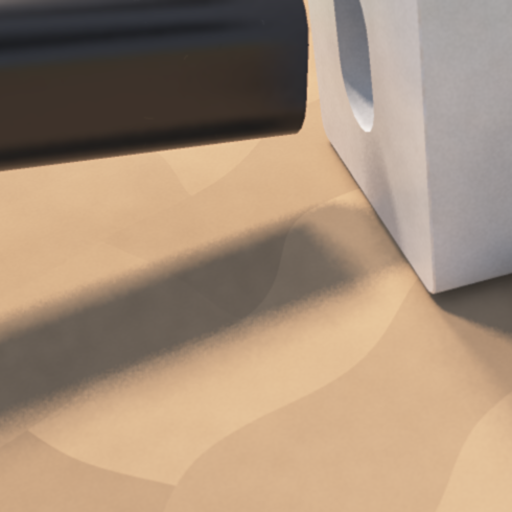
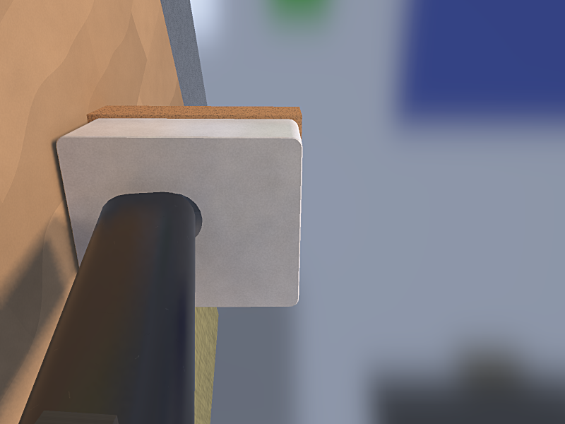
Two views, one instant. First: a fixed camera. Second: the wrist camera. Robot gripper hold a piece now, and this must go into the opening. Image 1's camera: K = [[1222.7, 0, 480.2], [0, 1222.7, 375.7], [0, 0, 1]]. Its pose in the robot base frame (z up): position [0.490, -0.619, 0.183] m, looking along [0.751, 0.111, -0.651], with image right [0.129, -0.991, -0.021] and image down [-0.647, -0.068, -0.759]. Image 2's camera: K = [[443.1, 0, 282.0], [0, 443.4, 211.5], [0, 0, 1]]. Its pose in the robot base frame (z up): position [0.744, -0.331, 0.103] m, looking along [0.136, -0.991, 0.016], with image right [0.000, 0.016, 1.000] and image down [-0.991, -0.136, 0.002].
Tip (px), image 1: (286, 53)
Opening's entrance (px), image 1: (353, 51)
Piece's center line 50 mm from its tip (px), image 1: (86, 72)
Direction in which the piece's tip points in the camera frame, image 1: [0.87, -0.21, 0.46]
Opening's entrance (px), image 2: (159, 219)
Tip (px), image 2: (148, 219)
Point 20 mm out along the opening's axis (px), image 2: (148, 237)
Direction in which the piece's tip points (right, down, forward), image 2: [-0.17, -0.48, 0.86]
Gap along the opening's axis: 15.4 mm
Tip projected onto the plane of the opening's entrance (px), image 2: (157, 206)
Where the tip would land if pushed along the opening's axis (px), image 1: (345, 41)

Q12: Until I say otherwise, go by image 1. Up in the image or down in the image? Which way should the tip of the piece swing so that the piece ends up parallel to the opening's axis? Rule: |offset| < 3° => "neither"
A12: Up

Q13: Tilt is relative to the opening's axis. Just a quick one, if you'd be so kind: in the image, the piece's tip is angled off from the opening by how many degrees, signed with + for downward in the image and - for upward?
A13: +5.2°

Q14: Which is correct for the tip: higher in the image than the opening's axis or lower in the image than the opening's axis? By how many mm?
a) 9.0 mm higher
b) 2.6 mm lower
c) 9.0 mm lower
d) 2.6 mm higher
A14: d

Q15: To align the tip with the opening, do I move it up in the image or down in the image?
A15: Down

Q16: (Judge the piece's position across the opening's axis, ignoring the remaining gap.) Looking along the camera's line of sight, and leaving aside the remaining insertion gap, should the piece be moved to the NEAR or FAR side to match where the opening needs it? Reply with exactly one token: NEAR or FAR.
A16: NEAR

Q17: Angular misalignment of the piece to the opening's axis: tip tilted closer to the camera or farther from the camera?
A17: Farther

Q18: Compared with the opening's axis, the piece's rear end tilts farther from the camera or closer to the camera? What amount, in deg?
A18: Closer, 9.6°

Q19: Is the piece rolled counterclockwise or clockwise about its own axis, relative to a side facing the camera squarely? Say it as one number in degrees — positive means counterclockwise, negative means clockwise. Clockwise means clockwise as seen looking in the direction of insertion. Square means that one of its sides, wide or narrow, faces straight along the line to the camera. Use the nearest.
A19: -24.3

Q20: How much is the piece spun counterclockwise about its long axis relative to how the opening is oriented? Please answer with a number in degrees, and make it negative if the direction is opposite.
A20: 0.0

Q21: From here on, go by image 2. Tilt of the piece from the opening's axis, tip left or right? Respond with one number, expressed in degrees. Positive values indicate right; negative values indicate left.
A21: -8.9

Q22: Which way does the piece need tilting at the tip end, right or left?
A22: Right
